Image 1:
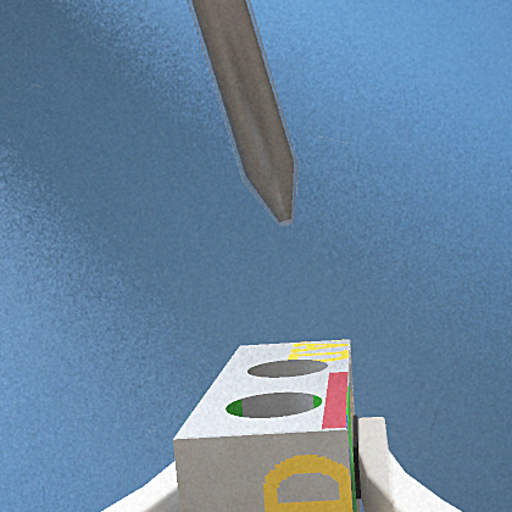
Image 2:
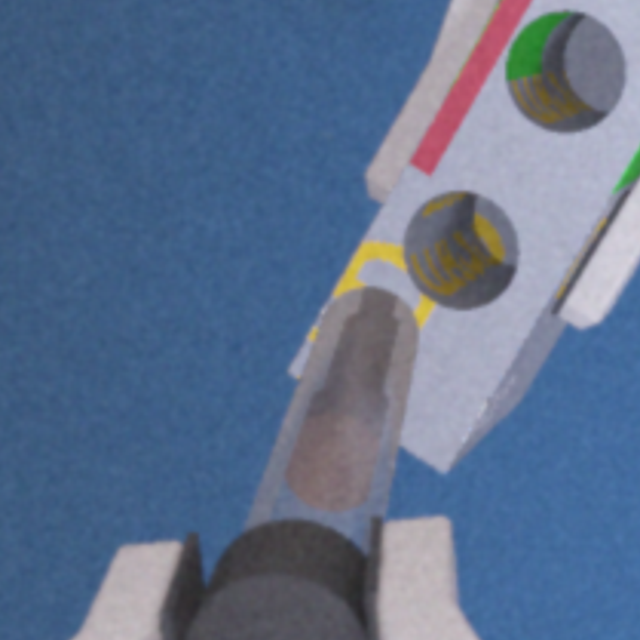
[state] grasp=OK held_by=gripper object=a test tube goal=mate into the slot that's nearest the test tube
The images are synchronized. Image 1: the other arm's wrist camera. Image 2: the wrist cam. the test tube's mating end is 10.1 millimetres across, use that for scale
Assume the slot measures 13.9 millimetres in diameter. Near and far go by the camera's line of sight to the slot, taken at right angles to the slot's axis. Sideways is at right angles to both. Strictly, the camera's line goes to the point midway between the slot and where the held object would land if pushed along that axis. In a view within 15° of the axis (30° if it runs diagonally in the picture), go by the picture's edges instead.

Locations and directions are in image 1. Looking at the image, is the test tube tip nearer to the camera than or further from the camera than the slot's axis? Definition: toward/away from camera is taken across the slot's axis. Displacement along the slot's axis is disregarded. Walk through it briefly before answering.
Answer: Image 1: tip at (286, 225), slot at (287, 368)
Image 2: tip at (376, 310), slot at (460, 250)
Let g be the gap along the axis, d the offset away from image 1's camera, and s the offset to the right in image 1
s ≈ 1.7 mm
In image 1 it looks 24.6 mm out along the axis: 0.98 g + 0.21 d = 24.6
In image 2 it looks 10.7 mm out along the axis: 0.26 g + 0.79 d + 0.56 s = 10.7
Solving: g = 24.2 mm, d = 4.4 mm
Answer: Further

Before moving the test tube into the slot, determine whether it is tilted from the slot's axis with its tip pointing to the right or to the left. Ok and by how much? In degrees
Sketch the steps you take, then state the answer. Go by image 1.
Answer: Tip at (286, 225)
30 mm back along its center line: (234, 52)
If it were straight, that would be at (273, 44)
The difference has a component of 39.7 px to the left
At about 6.0 px/mm, that's 39.7 / 6.0 = 6.6 mm
Its tail end leans asin(6.6 / 30) = 13° that way, so its tip points to the right
Answer: 13° right

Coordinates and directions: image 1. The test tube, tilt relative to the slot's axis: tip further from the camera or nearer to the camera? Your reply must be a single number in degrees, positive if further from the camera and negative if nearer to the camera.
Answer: -1
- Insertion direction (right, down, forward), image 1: [0.06, 0.99, 0.16]
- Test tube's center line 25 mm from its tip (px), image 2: (356, 382)
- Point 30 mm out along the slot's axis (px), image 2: (393, 287)
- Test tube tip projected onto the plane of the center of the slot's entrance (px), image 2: (432, 278)
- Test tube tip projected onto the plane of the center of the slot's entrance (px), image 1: (296, 362)

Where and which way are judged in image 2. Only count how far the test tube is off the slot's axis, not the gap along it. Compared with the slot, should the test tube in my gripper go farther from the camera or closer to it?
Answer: It should go closer to the camera.

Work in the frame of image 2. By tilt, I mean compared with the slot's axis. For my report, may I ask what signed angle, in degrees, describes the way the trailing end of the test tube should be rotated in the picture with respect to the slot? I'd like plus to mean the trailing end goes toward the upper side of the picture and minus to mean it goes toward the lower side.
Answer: +11°

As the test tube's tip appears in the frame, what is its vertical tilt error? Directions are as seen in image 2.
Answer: Tip tilted up
